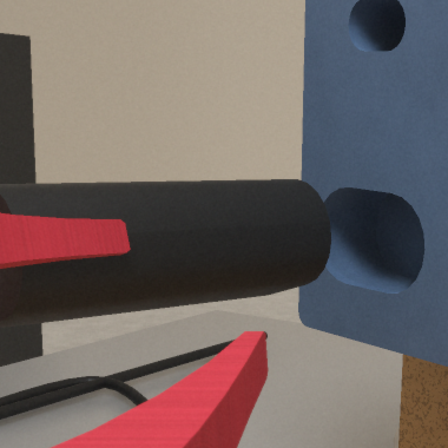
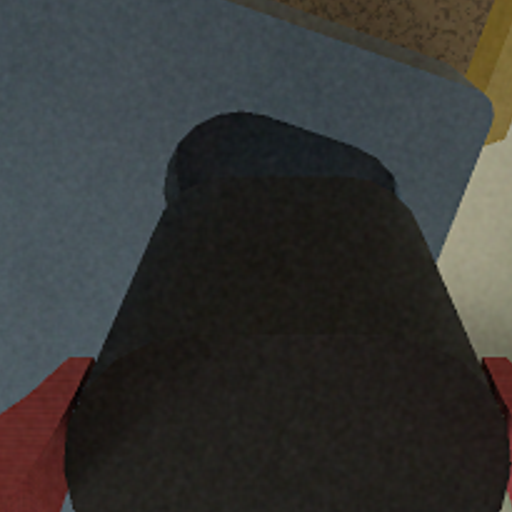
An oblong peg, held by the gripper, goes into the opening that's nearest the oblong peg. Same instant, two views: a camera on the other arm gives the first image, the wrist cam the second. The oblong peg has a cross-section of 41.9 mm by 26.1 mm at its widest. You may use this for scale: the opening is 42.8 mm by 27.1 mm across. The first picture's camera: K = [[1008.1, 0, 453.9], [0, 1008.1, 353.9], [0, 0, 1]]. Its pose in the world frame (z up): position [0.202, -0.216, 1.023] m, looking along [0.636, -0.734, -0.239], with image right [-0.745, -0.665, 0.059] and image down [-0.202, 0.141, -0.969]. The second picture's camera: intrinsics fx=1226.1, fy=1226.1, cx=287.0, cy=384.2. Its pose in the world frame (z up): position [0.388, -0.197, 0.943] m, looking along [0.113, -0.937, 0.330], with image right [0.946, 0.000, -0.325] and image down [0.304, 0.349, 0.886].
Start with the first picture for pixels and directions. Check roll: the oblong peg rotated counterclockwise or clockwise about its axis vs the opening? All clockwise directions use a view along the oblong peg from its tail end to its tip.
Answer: Counterclockwise
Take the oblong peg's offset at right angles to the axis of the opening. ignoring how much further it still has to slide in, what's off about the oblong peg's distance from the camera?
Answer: it's too far
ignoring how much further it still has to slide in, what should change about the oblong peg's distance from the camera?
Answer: make it closer
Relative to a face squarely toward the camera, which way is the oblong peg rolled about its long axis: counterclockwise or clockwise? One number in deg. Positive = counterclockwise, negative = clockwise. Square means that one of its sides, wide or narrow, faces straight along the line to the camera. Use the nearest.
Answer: 9.0
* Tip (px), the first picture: [276, 239]
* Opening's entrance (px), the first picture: [368, 239]
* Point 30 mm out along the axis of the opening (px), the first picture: [281, 246]
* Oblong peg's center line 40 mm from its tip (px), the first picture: [134, 249]
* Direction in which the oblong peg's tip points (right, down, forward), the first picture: [0.66, -0.14, 0.73]
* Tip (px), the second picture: [287, 261]
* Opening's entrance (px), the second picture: [285, 205]
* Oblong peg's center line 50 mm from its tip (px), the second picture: [287, 375]
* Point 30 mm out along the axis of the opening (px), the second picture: [284, 247]
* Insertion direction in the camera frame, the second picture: [0.00, -0.35, 0.94]
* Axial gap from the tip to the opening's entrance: 31 mm
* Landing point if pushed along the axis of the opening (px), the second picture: [287, 217]
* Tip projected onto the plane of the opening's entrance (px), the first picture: [365, 232]
